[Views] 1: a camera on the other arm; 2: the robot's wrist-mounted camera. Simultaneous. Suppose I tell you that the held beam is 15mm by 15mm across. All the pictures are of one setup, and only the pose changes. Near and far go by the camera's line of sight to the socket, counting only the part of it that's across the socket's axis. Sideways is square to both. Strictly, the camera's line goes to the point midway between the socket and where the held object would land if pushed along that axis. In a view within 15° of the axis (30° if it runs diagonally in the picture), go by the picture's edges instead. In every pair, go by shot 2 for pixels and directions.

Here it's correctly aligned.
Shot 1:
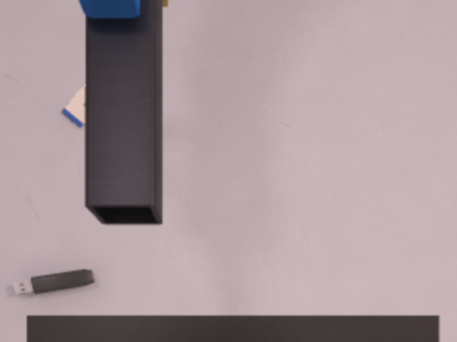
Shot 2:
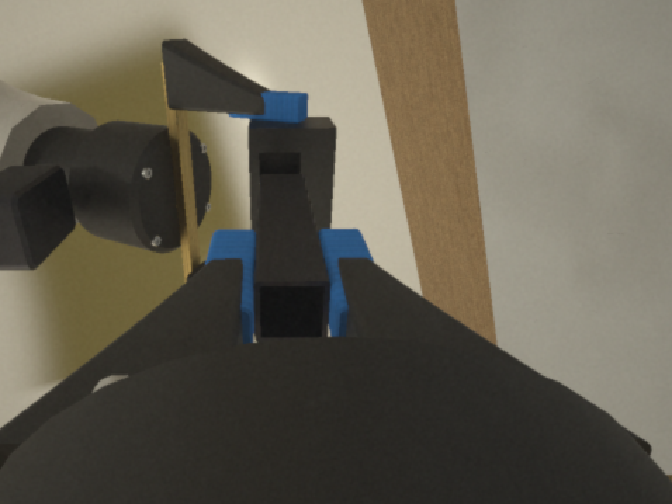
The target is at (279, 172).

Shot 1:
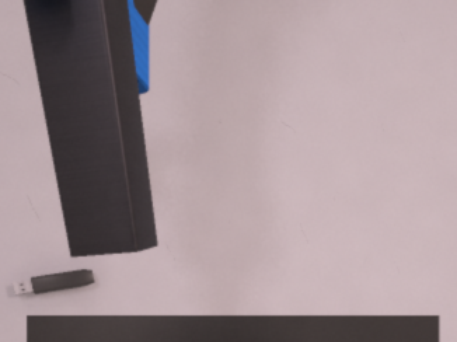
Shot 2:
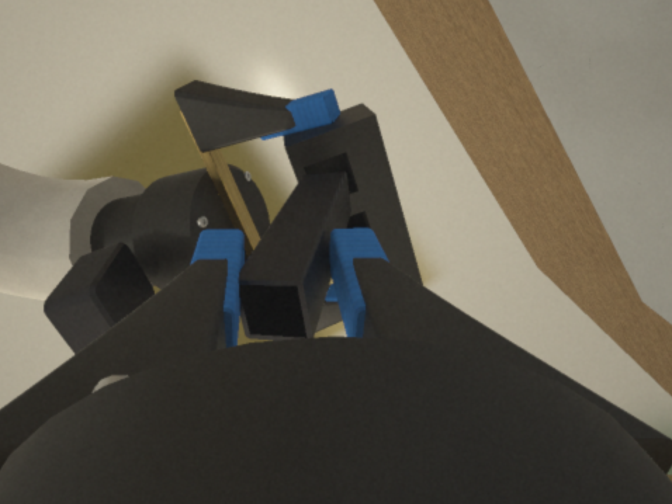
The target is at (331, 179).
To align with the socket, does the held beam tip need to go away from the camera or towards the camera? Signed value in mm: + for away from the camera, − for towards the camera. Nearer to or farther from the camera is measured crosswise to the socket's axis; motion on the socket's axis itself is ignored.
1.5

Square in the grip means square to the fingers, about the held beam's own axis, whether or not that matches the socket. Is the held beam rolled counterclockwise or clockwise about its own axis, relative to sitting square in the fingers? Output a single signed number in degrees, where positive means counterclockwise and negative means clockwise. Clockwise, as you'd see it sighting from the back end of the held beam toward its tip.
11

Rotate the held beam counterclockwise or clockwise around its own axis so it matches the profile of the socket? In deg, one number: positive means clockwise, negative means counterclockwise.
-10

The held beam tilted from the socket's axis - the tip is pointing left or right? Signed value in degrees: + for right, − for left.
17
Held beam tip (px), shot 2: (326, 194)
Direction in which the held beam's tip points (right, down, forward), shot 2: [0.30, -0.41, 0.86]
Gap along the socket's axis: 14.6 mm

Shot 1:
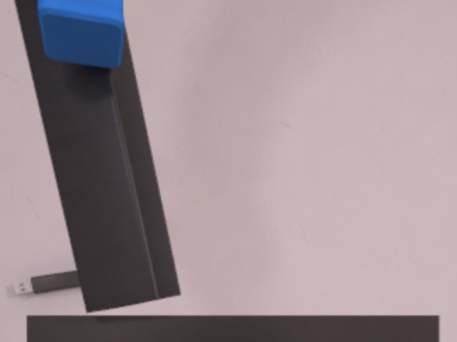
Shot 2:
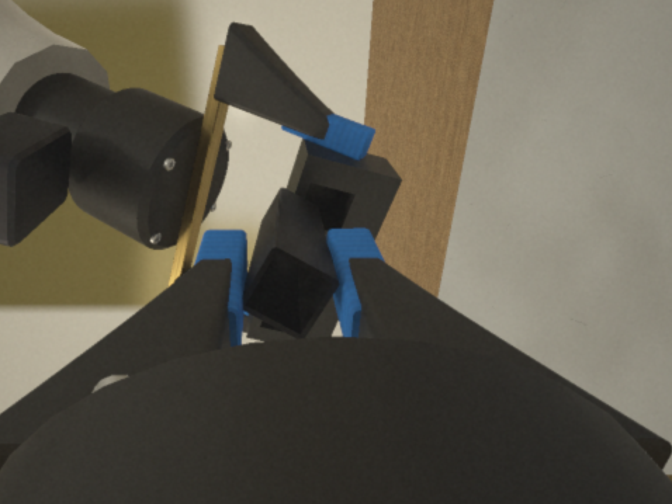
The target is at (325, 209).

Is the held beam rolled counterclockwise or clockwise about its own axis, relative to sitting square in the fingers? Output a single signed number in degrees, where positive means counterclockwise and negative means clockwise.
-29

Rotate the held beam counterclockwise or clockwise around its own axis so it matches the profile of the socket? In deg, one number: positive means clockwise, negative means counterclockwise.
-13

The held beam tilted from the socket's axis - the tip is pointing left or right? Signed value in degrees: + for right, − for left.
0
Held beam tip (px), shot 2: (289, 215)
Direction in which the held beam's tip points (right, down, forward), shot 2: [0.05, -0.23, 0.97]
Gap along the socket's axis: 2.4 mm

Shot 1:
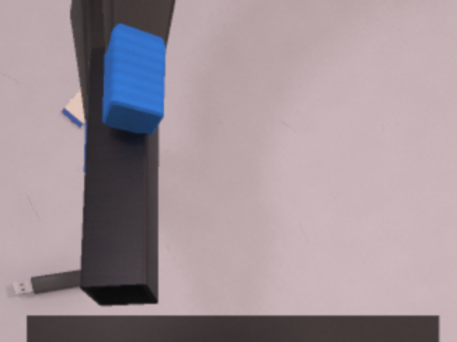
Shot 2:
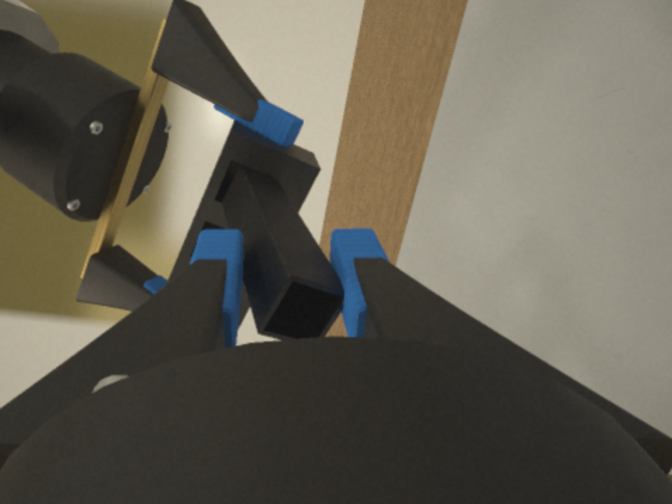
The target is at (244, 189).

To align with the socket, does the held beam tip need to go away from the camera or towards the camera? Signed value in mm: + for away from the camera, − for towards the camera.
0.9

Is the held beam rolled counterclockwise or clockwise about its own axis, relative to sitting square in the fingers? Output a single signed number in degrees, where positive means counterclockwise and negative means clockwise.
-28

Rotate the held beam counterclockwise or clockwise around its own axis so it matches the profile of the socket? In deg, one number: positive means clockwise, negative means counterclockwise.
-3

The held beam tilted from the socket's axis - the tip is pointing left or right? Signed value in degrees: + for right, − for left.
-12
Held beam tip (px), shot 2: (250, 192)
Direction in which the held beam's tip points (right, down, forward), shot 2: [-0.21, -0.42, 0.88]
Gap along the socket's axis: 5.3 mm

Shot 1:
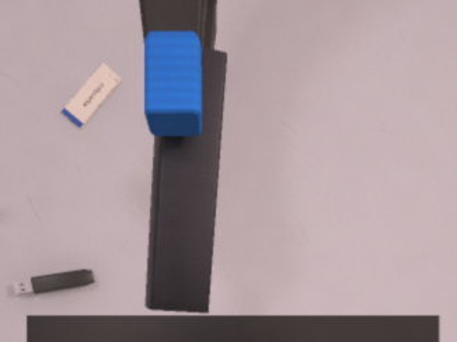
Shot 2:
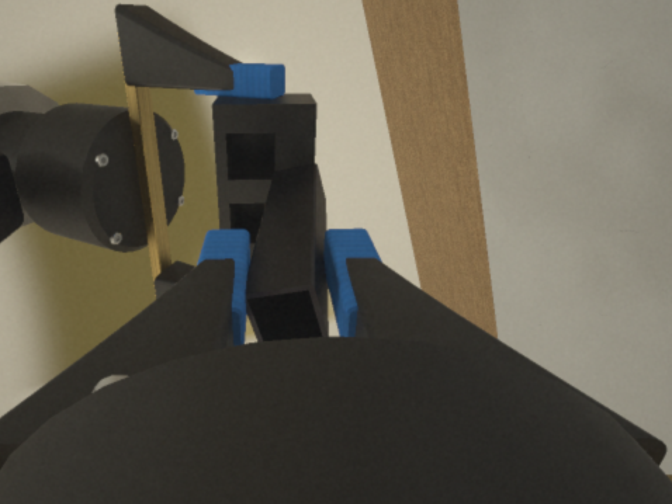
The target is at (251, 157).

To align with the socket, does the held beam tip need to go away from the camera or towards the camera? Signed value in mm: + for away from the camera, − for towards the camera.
-10.5

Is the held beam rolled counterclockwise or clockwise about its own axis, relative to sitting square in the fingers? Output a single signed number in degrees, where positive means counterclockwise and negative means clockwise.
15

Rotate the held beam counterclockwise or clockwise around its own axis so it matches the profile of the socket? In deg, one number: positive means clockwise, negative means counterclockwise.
15

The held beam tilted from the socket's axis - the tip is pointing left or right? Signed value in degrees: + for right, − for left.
7
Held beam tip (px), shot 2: (300, 187)
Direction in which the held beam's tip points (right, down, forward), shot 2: [0.11, -0.47, 0.88]
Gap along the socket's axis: 3.1 mm
